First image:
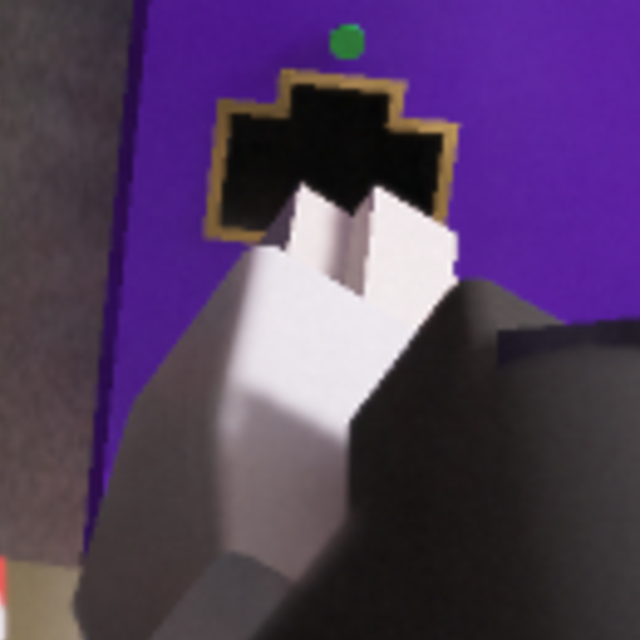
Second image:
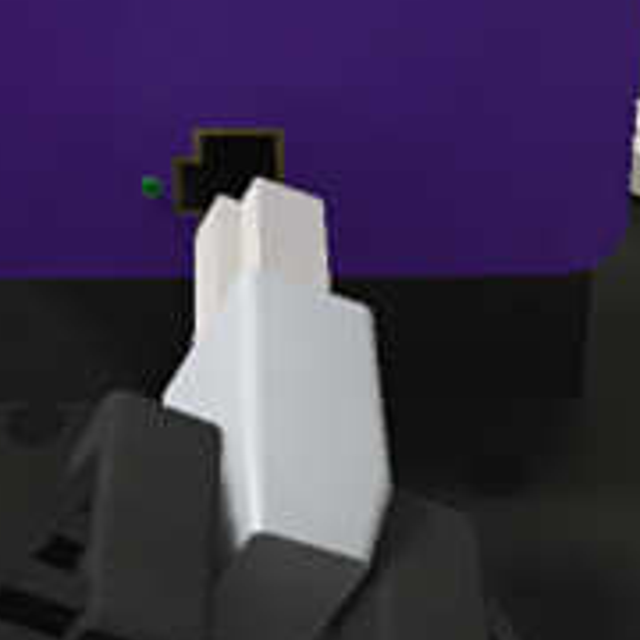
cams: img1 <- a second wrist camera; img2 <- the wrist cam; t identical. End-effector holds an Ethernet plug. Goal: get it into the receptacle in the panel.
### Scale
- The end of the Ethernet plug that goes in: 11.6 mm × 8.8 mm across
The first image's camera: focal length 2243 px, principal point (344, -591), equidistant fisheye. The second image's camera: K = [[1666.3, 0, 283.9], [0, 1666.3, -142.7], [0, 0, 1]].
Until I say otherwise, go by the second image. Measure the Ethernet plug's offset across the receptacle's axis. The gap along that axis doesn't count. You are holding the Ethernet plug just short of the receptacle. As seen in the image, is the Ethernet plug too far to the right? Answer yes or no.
Yes

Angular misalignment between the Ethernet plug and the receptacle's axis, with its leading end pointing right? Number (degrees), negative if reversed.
-2.3

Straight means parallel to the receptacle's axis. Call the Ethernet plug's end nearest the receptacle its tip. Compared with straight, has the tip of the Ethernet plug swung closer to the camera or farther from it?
closer

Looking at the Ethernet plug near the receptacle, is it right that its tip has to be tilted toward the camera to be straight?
No

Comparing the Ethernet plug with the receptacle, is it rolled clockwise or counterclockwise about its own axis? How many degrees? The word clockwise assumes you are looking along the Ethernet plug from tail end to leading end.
Clockwise, 26.7°

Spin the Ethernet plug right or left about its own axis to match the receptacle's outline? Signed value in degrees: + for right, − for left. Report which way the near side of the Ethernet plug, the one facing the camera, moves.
-26.7

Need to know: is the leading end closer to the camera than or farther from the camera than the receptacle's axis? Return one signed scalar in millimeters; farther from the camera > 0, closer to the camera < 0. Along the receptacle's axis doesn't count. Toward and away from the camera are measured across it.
-1.9

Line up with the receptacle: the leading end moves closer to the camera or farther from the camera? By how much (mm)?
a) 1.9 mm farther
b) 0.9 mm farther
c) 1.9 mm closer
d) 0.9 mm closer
a
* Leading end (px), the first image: (358, 284)
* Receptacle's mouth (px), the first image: (330, 181)
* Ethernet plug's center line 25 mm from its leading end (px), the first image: (331, 522)
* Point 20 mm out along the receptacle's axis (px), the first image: (328, 325)
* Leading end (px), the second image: (262, 231)
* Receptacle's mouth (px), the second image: (240, 185)
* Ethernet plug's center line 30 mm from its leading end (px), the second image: (270, 499)
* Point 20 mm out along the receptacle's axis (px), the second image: (233, 329)
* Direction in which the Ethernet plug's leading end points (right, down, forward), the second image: [-0.03, -0.49, 0.87]
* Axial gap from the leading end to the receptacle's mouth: 9.1 mm
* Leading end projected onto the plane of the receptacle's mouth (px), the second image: (263, 170)
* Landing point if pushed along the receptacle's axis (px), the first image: (357, 222)
